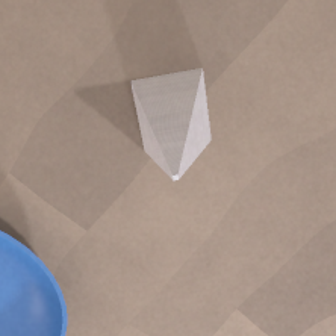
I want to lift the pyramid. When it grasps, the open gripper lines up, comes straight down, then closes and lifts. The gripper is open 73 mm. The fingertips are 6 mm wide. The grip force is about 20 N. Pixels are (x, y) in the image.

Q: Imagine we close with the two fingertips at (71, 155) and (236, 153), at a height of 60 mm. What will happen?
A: It's held firmly, and lifts cleanly.
